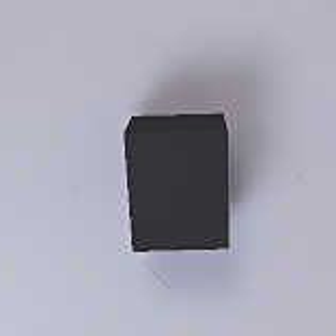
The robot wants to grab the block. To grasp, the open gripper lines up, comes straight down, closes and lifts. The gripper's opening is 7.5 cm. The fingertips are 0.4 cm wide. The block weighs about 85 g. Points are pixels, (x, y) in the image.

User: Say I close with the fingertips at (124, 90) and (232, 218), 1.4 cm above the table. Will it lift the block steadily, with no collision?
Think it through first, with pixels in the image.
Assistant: Way in: a finger hits the block at (229, 244).
Answer: No
